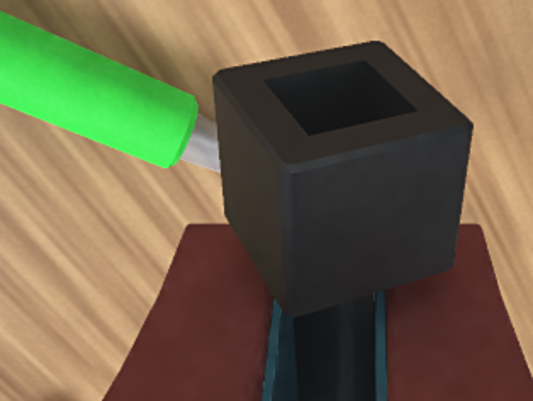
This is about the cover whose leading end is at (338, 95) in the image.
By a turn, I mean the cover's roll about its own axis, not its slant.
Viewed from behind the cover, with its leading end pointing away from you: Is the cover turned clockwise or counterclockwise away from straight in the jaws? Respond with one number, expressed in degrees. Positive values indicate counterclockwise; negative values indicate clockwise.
-26.8
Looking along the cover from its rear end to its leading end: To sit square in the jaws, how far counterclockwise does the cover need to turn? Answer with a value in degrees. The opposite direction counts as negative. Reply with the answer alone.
26.8
